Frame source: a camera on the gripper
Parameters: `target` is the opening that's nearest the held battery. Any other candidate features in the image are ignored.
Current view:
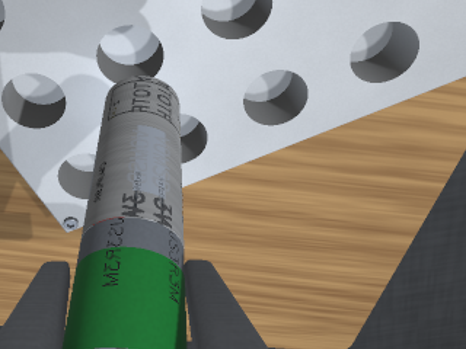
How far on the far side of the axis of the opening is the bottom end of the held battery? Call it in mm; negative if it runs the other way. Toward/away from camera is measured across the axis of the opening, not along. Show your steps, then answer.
Tip at (142, 105), opening at (130, 56)
Gap along the axis ≈ 32.4 mm
Pushed straight in, it lands at (138, 56)
Its miss has a component of 0.5 px farther from the camera
Scale that way ≈ 2.63 px/mm
Offset = 0.5 / 2.63 = 0.2 mm
=> +0.2

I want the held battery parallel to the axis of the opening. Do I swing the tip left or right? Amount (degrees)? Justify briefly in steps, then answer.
Tip at (142, 105)
50 mm back along its center line: (130, 267)
If it were straight, that would be at (152, 242)
The difference has a component of 22.9 px left
At about 5.23 px/mm, that's 22.9 / 5.23 = 4.4 mm
Its tail end leans asin(4.4 / 50) = 5° that way, so its tip points right
=> 5 degrees left

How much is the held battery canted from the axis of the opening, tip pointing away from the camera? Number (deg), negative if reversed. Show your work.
Tip at (142, 105)
50 mm back along its center line: (130, 267)
If it were straight, that would be at (152, 242)
The difference has a component of 26.6 px farther from the camera
At about 3.71 px/mm, that's 26.6 / 3.71 = 7.2 mm
Its tail end leans asin(7.2 / 50) = 8° that way, so its tip points closer to the camera
=> -8

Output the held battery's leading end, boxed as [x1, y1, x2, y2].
[105, 74, 179, 132]

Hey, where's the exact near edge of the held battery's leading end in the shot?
(140, 74)

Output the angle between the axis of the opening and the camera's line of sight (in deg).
25

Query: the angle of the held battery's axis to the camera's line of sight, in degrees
39
